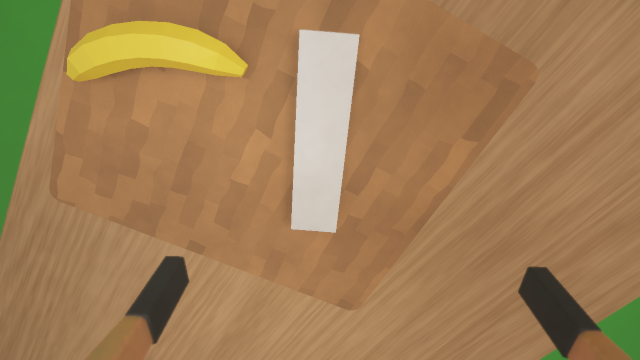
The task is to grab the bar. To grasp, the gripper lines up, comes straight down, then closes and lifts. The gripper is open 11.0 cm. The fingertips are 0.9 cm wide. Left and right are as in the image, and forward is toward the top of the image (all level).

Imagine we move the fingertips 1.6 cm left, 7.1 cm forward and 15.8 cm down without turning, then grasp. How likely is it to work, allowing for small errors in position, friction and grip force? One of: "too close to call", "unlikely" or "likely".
too close to call

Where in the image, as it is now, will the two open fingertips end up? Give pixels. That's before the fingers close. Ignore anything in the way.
[236, 24] and [400, 27]

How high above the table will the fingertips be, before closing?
0.6 cm
